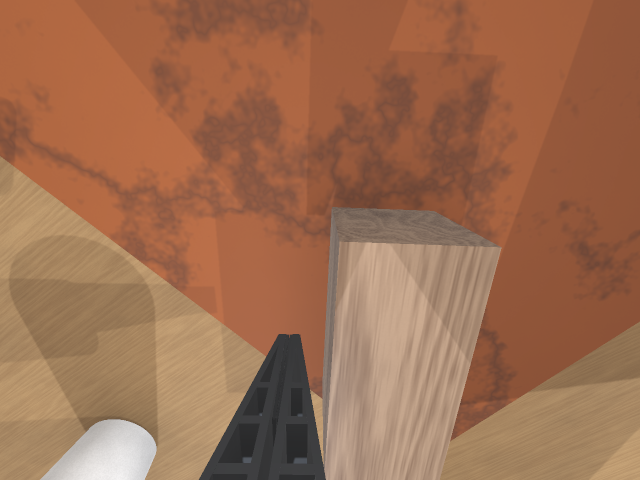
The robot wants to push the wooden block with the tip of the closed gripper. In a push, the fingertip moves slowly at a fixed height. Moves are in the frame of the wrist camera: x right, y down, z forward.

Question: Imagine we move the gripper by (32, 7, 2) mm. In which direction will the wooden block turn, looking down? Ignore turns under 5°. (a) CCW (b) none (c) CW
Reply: b

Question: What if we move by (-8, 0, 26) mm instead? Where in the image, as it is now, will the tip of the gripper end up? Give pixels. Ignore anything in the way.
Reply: (279, 329)

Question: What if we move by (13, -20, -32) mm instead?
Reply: (323, 324)

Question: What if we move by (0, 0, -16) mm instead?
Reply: (285, 369)

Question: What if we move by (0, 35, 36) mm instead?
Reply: (297, 388)

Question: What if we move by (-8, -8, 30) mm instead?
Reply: (281, 312)

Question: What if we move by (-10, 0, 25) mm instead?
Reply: (275, 330)

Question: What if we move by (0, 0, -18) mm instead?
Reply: (283, 373)
